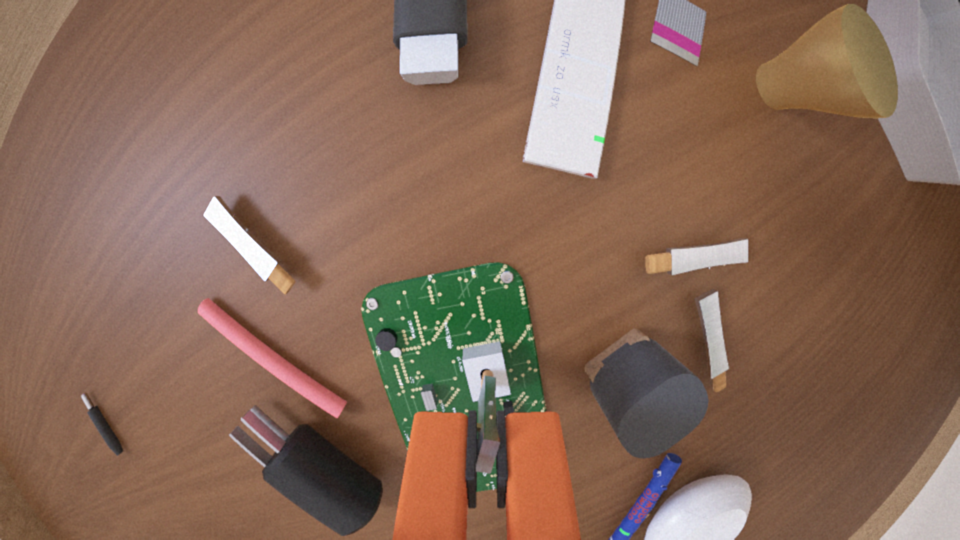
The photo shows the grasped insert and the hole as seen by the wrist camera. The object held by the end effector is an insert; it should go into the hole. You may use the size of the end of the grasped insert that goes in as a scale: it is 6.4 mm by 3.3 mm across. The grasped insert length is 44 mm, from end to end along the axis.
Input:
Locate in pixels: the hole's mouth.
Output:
(487, 377)
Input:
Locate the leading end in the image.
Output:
(487, 378)
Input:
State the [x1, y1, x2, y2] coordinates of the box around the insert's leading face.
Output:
[480, 369, 493, 387]
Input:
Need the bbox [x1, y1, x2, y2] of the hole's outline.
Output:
[480, 368, 494, 387]
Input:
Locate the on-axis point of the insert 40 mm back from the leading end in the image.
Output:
(487, 446)
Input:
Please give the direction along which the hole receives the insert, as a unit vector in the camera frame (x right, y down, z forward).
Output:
[-0.03, -0.19, 0.98]
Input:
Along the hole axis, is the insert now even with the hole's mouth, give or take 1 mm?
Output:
yes
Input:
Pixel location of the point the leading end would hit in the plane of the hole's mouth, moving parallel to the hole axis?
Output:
(487, 377)
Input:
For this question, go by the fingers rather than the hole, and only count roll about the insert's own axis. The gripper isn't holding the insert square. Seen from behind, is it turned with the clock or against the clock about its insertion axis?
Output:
It's turned with the clock.
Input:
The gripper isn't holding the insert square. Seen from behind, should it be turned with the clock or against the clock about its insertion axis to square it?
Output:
It should be turned against the clock.
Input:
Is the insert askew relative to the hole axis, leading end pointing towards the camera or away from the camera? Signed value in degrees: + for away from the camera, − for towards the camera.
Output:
5
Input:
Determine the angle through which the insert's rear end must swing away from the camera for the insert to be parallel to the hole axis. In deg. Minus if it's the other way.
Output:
5
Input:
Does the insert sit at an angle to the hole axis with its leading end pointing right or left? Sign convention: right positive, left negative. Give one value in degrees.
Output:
2
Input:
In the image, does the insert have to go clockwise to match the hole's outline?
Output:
No.
